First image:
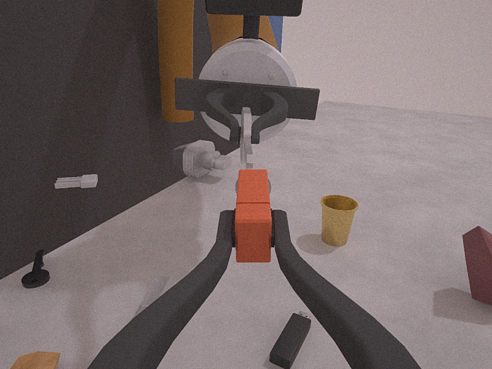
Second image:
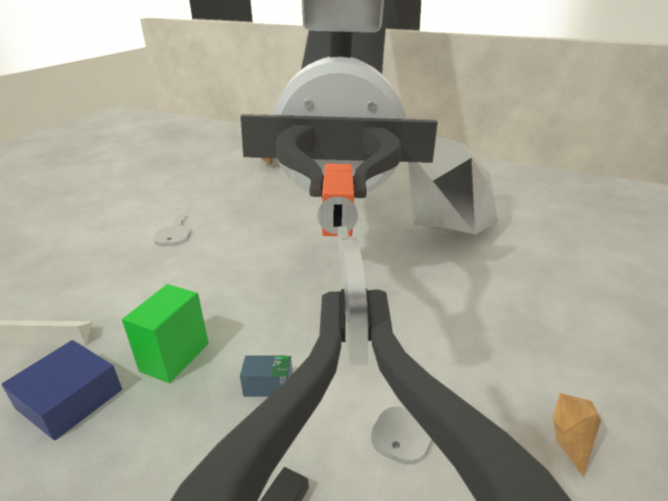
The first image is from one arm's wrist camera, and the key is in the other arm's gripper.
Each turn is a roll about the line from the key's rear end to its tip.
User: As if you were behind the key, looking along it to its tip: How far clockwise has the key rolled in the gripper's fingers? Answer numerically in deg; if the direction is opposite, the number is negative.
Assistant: +1
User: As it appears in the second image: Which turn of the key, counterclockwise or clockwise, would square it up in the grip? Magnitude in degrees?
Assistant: 1 degree counterclockwise
